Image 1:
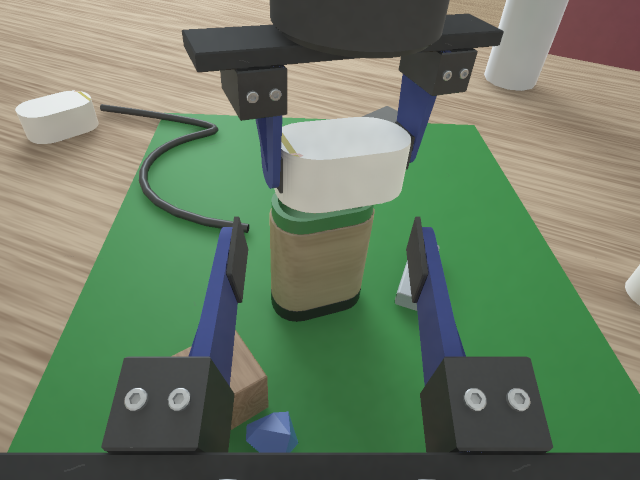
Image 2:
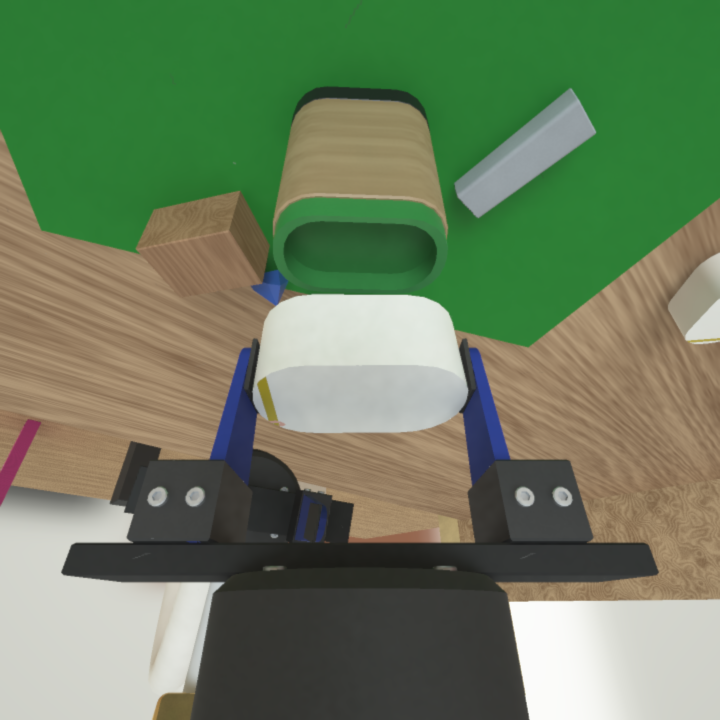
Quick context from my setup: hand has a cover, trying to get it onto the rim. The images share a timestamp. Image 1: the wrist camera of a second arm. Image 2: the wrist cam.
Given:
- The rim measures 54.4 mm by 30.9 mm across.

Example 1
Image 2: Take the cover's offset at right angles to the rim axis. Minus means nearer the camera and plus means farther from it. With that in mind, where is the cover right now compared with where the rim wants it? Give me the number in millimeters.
+16 mm
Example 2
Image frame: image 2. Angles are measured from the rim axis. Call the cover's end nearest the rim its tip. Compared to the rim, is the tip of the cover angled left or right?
Left.
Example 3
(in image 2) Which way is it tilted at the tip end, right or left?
left
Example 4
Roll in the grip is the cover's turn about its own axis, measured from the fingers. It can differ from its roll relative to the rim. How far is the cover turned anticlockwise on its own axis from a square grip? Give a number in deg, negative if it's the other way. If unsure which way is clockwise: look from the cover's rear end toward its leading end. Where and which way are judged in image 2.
-2
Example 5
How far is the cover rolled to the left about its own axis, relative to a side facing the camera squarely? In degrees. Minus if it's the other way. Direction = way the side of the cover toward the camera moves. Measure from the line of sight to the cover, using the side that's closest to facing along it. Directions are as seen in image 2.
-3
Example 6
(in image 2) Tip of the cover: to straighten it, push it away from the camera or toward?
Toward
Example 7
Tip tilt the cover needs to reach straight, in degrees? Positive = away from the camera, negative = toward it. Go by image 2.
-4°
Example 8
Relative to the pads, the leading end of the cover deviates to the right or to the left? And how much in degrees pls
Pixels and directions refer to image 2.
2° left
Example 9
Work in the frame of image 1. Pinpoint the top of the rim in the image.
[324, 198]
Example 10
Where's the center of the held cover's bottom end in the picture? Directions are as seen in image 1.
[338, 187]
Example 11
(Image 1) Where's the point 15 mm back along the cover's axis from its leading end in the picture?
[341, 158]
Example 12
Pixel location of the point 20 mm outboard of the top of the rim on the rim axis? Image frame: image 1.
[326, 165]
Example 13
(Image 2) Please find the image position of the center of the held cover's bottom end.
[358, 335]
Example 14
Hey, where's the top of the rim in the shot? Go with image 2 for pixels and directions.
[360, 258]
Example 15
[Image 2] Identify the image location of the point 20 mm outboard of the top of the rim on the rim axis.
[360, 307]
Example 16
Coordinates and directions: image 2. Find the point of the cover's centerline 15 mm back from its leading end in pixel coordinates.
[359, 373]
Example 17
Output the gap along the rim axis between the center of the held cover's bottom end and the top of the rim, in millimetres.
18
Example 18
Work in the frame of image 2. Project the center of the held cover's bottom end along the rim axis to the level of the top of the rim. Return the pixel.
[358, 294]
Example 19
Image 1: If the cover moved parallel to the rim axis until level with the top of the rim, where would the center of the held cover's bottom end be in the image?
[335, 217]
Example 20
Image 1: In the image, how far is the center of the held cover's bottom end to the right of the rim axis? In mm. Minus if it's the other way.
7
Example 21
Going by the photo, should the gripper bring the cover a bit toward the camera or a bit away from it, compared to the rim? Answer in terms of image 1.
A bit away from the camera, 15 mm.
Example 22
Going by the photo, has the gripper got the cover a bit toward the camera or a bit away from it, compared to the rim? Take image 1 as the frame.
A bit toward the camera, 15 mm.
